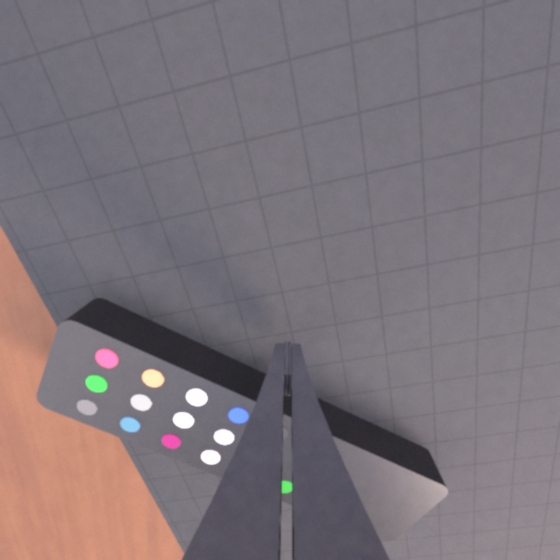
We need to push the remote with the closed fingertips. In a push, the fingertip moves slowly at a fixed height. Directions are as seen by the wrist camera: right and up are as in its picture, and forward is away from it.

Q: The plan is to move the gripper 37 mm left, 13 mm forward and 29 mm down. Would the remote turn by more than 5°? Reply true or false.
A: true
